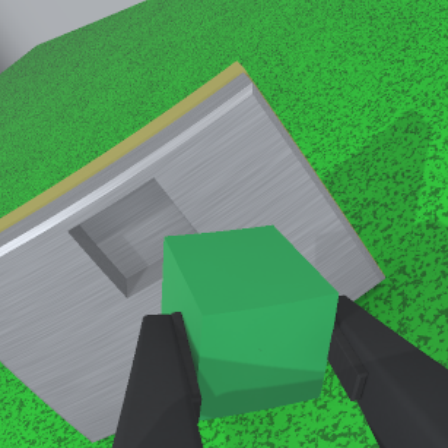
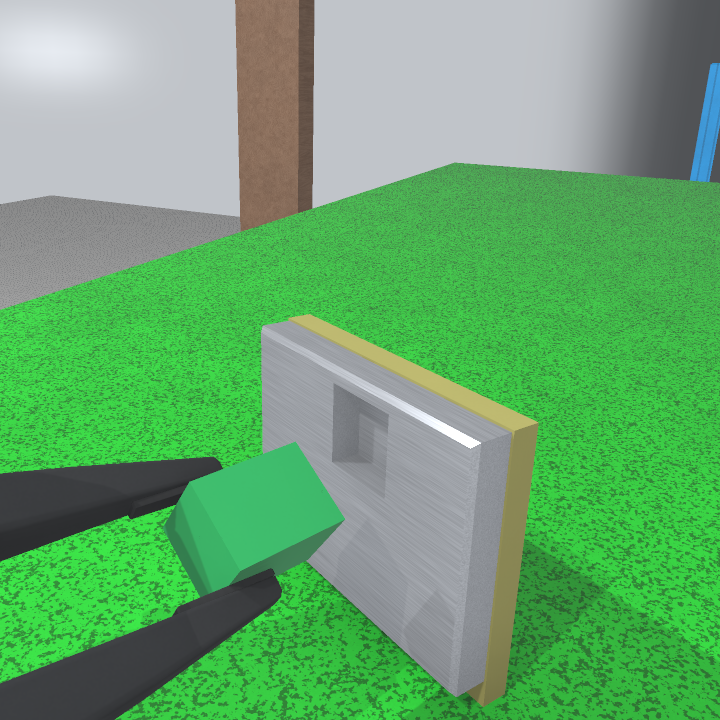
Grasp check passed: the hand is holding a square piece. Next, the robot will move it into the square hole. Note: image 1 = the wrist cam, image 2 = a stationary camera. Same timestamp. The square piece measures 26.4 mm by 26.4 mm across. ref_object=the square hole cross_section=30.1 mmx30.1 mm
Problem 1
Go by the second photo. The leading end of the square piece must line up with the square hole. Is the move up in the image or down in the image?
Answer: Up
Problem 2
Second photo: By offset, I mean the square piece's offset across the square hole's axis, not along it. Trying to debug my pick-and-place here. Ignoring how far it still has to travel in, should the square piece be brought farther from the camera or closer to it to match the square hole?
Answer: Farther
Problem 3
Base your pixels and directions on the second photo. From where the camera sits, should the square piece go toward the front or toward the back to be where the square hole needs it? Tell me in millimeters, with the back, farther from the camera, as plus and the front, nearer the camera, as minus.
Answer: +13 mm
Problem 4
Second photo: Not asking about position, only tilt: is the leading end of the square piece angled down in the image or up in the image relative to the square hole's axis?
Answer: Up
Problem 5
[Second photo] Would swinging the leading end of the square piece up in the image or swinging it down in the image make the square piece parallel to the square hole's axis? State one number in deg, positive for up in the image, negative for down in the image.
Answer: -4.3
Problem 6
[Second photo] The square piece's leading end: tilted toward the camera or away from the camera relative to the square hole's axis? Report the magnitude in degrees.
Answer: 6.4° away
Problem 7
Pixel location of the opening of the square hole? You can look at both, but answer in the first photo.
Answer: x=140, y=241
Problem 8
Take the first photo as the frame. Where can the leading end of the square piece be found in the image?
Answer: x=216, y=279
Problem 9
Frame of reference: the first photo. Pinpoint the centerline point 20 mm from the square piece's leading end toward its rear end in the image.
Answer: x=242, y=322
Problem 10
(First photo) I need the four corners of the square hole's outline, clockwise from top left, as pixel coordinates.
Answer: x=67, y=231, x=153, y=177, x=211, y=248, x=127, y=298
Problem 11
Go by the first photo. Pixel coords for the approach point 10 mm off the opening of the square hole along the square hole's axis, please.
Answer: x=141, y=258
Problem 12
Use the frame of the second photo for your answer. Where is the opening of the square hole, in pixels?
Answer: x=358, y=439
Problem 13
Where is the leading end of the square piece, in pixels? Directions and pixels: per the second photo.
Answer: x=301, y=501
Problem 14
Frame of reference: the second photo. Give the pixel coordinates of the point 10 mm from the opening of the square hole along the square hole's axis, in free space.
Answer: x=333, y=447
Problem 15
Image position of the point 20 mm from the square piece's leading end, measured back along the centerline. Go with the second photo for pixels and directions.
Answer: x=245, y=526
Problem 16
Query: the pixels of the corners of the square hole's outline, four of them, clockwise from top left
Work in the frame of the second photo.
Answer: x=333, y=383, x=388, y=414, x=384, y=499, x=332, y=462
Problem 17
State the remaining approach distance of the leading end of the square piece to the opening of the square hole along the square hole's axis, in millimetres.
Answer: 33 mm
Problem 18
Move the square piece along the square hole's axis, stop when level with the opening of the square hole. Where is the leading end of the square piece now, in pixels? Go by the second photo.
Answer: x=391, y=471
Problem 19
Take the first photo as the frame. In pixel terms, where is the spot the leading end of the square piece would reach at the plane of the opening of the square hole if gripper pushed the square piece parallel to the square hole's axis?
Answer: x=197, y=217
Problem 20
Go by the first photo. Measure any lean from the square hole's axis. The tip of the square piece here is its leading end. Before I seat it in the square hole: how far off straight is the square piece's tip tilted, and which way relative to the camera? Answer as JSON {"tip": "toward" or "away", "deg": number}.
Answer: {"tip": "away", "deg": 3.1}
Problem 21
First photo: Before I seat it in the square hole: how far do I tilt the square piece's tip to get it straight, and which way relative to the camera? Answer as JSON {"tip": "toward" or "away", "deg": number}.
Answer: {"tip": "toward", "deg": 3.1}
